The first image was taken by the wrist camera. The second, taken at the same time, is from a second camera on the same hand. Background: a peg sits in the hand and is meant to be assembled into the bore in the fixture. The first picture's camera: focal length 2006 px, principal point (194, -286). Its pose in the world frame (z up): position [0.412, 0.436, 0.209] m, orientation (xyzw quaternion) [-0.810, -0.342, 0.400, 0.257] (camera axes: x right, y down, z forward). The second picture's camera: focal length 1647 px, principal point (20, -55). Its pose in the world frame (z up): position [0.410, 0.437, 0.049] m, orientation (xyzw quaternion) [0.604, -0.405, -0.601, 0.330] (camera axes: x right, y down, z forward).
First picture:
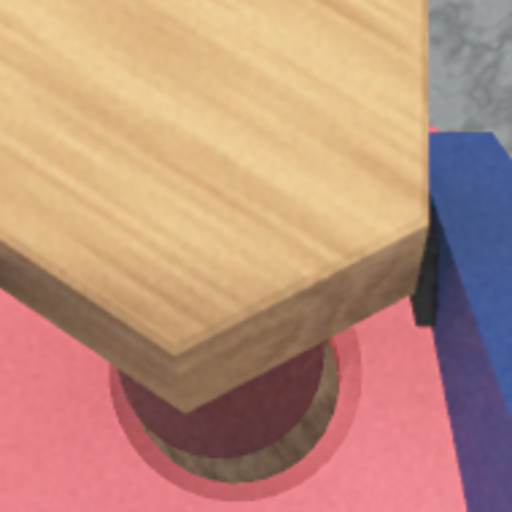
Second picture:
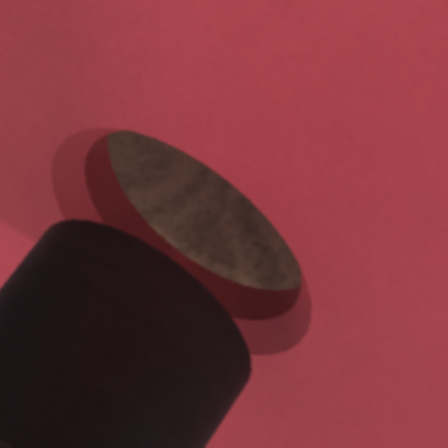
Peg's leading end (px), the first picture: (220, 350)
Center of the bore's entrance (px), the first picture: (235, 367)
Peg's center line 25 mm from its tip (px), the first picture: (212, 276)
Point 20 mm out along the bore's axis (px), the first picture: (239, 314)
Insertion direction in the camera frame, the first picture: [0.00, 0.51, 0.86]
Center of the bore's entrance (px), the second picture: (176, 244)
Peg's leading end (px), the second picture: (143, 309)
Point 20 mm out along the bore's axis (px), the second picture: (31, 431)
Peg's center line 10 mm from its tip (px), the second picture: (72, 406)
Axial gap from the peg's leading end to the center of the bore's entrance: 6 mm
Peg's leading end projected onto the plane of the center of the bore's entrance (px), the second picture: (181, 258)
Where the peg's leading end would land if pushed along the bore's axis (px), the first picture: (219, 364)
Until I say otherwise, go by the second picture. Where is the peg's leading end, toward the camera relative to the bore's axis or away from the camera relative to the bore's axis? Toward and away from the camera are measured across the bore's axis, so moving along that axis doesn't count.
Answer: Away
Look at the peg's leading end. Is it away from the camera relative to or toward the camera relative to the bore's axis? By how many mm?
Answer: 1 mm away
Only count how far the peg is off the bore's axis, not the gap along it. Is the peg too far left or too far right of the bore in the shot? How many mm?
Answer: Right, 1 mm
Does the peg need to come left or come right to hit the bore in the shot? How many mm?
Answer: Left, 1 mm
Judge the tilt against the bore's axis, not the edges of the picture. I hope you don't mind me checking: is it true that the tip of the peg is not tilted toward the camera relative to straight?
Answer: No
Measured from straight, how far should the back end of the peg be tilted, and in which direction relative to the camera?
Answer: 2°, toward the camera
